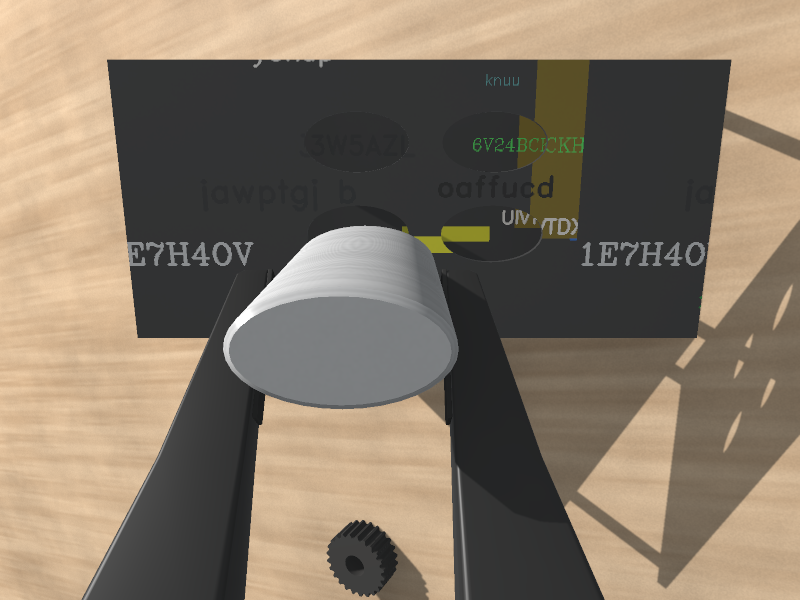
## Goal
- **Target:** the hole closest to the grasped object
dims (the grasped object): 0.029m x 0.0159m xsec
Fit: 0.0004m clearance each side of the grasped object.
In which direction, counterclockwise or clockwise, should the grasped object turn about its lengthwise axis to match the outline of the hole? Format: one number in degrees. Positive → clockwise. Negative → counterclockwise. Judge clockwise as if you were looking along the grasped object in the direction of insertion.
0

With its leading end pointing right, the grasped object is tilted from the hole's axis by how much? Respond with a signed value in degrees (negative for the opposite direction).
0

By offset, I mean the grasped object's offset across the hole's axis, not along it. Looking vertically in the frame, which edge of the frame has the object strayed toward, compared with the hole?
The top edge

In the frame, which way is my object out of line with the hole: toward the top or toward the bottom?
top

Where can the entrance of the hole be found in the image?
(357, 234)

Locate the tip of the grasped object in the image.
(365, 262)

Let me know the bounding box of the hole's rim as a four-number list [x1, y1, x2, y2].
[307, 205, 407, 262]

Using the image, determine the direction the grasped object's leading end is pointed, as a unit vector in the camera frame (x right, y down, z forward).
[0.00, -0.25, 0.97]

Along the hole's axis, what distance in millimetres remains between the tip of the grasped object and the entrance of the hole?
Can't tell exactly when looking along the axis: roughly 45 to 64 mm. A side view would settle it.

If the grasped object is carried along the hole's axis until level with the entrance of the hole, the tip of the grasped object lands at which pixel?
(375, 230)

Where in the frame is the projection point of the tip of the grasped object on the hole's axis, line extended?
(342, 268)
